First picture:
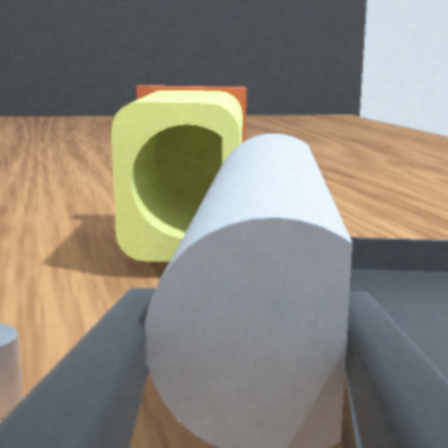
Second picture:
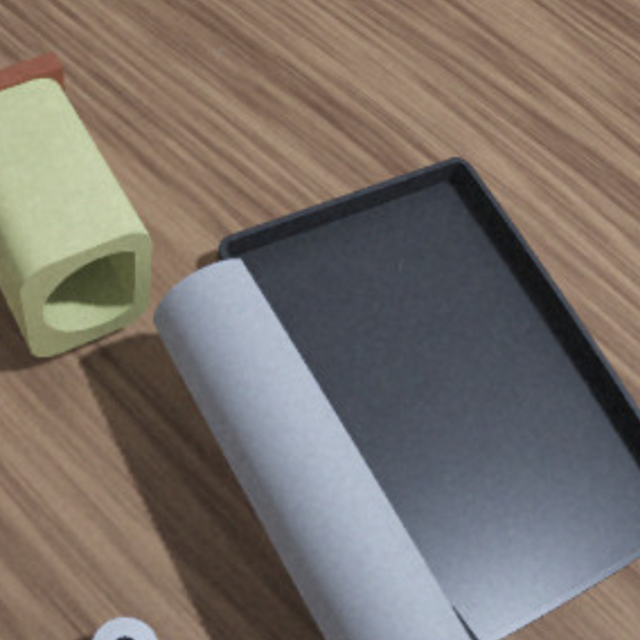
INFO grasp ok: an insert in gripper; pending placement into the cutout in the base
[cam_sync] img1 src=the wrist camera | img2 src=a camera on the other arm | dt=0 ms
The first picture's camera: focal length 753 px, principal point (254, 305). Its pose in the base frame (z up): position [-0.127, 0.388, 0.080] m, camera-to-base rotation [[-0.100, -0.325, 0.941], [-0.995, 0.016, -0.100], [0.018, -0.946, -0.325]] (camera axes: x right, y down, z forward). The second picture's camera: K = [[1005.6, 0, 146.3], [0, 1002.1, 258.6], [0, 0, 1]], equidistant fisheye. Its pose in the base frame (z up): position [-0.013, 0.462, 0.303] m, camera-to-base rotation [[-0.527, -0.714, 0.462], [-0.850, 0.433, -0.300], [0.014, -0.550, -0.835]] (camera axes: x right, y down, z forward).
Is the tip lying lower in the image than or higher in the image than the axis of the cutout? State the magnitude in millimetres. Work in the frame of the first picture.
0 mm
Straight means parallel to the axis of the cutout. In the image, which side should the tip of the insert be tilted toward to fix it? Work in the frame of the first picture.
Left
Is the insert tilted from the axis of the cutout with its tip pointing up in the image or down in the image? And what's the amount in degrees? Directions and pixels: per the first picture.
down, 2 degrees
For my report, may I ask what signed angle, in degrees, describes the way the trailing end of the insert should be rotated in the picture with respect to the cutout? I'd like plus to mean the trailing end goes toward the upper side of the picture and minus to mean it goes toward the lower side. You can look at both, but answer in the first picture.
-2°
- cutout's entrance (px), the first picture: (188, 183)
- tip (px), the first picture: (273, 192)
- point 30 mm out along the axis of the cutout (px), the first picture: (180, 199)
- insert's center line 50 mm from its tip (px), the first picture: (273, 222)
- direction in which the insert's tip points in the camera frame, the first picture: [0.02, -0.30, 0.95]
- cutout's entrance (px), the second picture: (101, 292)
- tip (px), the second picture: (206, 298)
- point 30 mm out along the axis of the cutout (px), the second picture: (143, 369)
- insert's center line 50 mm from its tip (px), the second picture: (283, 429)
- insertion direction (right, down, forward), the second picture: [-0.44, -0.75, 0.49]
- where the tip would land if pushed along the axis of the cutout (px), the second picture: (182, 258)
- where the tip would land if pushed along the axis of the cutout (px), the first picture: (272, 183)
